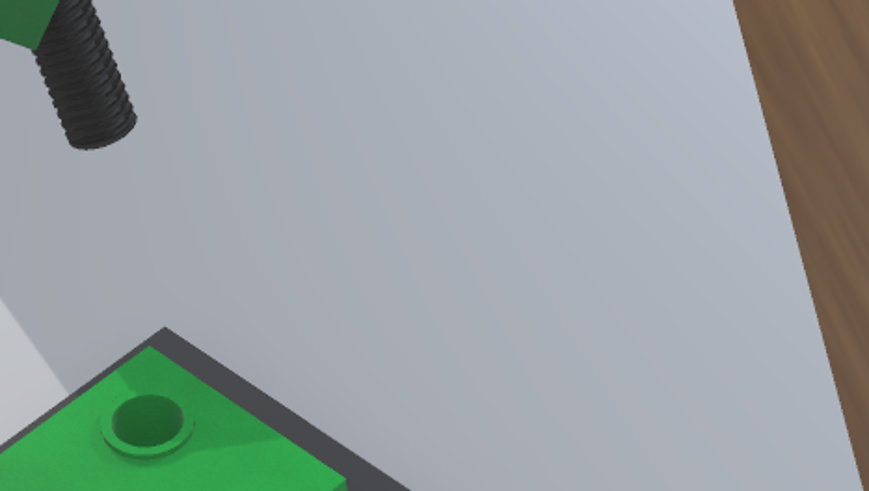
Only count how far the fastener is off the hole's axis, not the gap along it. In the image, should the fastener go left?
No
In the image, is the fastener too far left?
Yes
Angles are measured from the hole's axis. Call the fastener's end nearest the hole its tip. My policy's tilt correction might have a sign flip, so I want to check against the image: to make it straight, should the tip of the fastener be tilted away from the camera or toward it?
The tip should be tilted away from the camera.
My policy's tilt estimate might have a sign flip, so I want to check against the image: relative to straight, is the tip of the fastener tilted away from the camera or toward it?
The tip is tilted toward the camera.
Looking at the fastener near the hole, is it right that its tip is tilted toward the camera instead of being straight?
Yes
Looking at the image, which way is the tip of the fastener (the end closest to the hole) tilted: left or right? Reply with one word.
right
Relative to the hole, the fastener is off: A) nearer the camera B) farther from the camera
A
